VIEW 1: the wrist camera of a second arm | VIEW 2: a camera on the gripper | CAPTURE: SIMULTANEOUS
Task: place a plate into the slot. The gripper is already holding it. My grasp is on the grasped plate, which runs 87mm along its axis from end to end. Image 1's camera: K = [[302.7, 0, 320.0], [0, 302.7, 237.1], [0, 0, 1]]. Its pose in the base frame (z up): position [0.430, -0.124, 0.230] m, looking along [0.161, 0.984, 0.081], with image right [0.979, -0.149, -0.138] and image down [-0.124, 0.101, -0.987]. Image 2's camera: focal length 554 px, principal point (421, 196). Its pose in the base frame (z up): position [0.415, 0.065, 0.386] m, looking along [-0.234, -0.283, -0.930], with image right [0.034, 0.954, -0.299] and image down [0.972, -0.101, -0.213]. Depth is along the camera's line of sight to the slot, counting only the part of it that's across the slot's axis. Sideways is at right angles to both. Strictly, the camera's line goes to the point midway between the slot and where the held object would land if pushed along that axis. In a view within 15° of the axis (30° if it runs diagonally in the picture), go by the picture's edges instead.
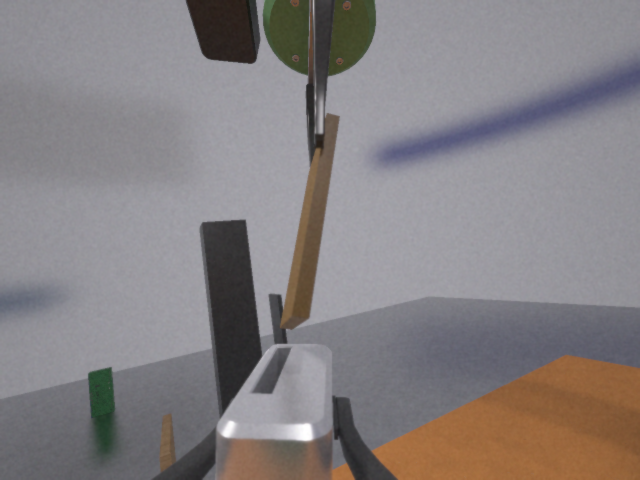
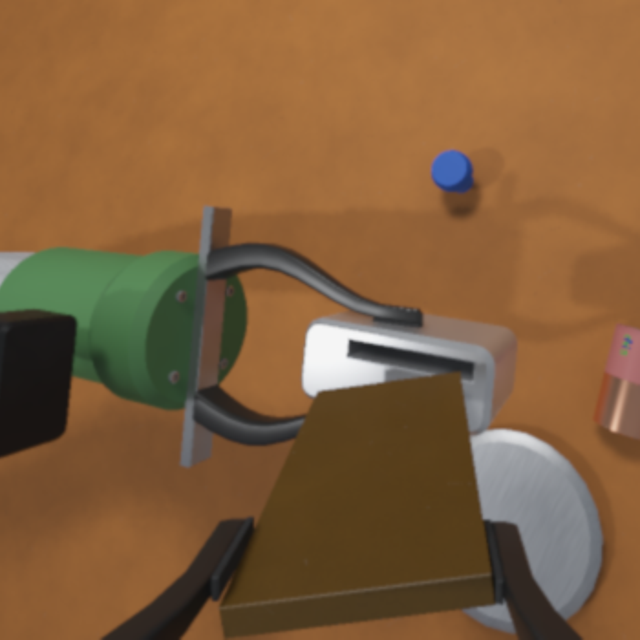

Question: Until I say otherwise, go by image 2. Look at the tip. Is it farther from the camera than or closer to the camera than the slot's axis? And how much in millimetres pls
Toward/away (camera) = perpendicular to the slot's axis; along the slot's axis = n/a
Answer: farther, 3.7 mm
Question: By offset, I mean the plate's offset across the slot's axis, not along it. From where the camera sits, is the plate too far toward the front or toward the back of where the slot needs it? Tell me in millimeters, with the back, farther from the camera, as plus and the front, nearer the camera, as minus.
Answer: +3.7 mm
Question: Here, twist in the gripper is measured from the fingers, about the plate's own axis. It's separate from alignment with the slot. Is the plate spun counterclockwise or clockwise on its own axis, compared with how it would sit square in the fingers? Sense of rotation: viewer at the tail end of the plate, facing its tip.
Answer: counterclockwise
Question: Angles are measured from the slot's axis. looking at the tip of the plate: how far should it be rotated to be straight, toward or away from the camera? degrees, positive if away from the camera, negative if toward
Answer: -11°
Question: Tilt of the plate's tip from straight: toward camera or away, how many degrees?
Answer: Away, 11°
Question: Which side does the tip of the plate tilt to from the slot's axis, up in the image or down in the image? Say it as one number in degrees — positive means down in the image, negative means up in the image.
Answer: -18
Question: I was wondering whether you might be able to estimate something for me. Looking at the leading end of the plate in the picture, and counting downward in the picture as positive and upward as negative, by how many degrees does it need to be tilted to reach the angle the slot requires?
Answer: +18°
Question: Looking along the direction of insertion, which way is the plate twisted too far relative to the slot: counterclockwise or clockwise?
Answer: counterclockwise
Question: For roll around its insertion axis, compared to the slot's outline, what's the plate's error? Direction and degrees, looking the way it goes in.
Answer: Counterclockwise 12°
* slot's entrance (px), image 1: (275, 365)
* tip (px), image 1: (292, 324)
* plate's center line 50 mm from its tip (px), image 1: (311, 212)
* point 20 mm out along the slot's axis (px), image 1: (275, 313)
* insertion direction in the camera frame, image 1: [0.00, 1.00, -0.06]
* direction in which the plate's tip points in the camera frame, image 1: [-0.14, 0.91, -0.39]
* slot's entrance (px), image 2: (408, 359)
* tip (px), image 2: (390, 389)
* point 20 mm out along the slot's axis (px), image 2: (385, 372)
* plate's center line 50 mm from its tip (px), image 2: (376, 479)
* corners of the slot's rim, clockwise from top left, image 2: (348, 339), (474, 362), (472, 382), (346, 357)
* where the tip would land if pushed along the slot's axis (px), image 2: (407, 378)
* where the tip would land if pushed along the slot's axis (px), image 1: (291, 365)
